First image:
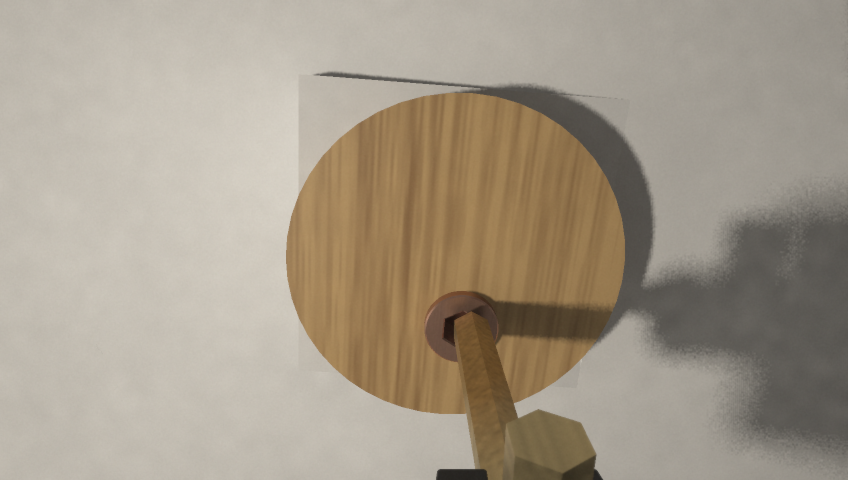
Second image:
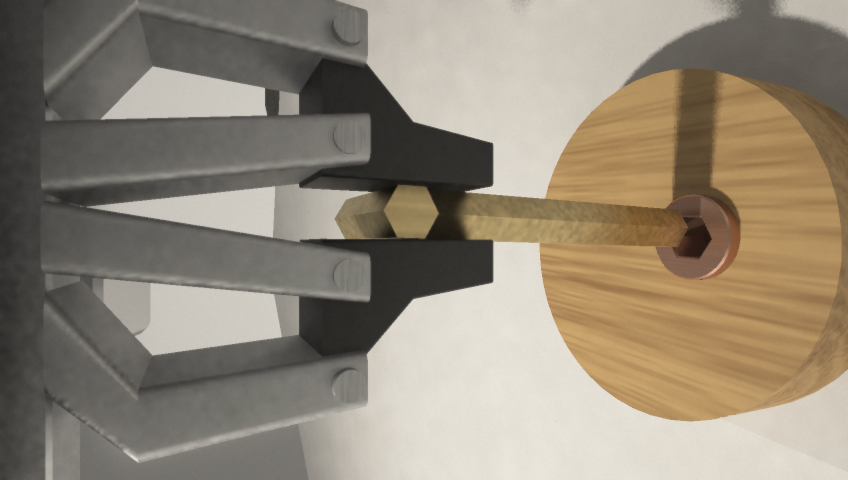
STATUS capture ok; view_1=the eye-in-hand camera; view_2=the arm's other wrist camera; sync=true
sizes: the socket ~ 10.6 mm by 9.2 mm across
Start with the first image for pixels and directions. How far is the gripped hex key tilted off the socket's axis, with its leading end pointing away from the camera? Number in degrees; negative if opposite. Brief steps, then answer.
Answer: If it were straight, the gripped hex key would be seen about 27° from end-on
It's seen about 29° from end-on
Its back end leans 29 - 27 = 2° away from the camera, so its leading end points toward the camera
Answer: -2
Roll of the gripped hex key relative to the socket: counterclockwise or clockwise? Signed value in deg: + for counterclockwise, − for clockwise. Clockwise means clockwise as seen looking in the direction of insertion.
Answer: 4
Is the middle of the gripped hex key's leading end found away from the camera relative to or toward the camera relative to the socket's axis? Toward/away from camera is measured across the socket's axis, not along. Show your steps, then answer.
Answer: The first image: leading end at (470, 327), socket at (461, 330)
The second image: leading end at (670, 228), socket at (688, 237)
Let g be the gap along the axis, d the offset away from the first image's camera, and s the offset to the right in the first image
s ≈ 2.4 mm
In the first image it looks -0.3 mm out along the axis: 0.45 g + 0.89 d - 0.02 s = -0.3
In the second image it looks 3.8 mm out along the axis: 0.61 g - 0.77 d + 0.17 s = 3.8
Solving: g = 3.2 mm, d = -1.9 mm
Answer: toward
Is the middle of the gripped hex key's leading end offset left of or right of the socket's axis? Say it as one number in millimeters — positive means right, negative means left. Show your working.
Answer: Leading end at (470, 327), socket at (461, 330)
Gap along the axis ≈ 3.1 mm
Pushed straight in, it lands at (469, 322)
Its miss has a component of 9.1 px right
Scale that way ≈ 3.81 px/mm
Offset = 9.1 / 3.81 = 2.4 mm
Answer: 2.4
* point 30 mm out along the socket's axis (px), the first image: (472, 397)
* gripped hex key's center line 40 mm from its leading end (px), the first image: (496, 436)
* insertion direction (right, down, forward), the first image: [0.00, -0.29, 0.96]
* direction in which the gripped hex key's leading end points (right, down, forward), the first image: [-0.02, -0.33, 0.95]
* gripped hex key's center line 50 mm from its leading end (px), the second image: (489, 218)
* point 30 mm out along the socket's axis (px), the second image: (586, 236)
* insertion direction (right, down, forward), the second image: [0.92, 0.00, 0.40]
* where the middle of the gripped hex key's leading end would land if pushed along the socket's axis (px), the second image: (679, 228)
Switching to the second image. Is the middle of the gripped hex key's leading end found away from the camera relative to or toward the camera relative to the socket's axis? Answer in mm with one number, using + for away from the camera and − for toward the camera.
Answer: 2.4
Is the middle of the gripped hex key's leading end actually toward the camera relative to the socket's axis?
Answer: no
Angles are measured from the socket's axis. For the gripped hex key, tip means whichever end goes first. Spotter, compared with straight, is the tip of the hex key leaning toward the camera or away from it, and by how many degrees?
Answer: Away from the camera, 2°
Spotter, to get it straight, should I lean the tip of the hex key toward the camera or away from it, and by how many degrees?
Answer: Toward the camera, 2°
